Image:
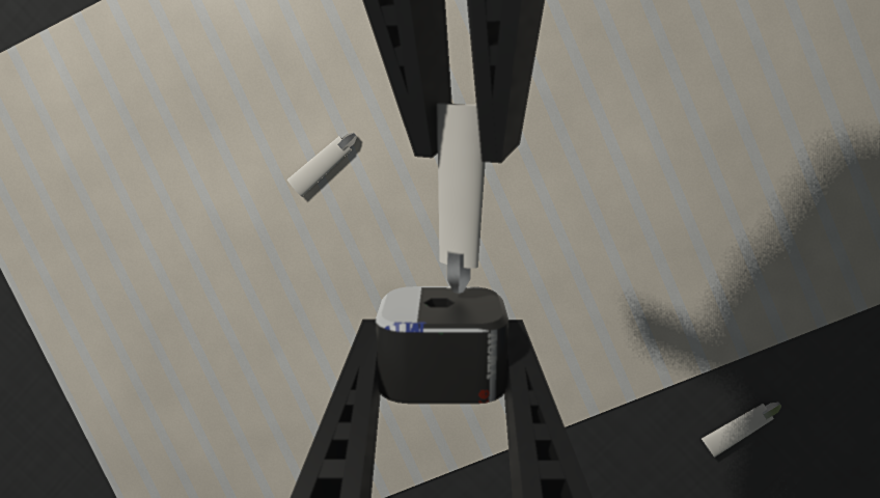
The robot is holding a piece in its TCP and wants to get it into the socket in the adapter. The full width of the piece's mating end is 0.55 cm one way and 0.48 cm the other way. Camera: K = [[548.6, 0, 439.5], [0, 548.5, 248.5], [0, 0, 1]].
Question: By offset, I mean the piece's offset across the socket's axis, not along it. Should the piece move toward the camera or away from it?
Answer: toward
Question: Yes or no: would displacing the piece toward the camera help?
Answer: Yes
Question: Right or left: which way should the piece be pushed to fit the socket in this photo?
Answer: It should be pushed to the left.
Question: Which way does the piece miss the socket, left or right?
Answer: right
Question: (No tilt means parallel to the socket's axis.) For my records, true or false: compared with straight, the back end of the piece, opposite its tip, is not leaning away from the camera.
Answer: True
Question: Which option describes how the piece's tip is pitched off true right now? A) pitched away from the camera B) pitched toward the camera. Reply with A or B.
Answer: A
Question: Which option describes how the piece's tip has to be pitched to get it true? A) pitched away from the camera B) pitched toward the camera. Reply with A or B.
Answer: B
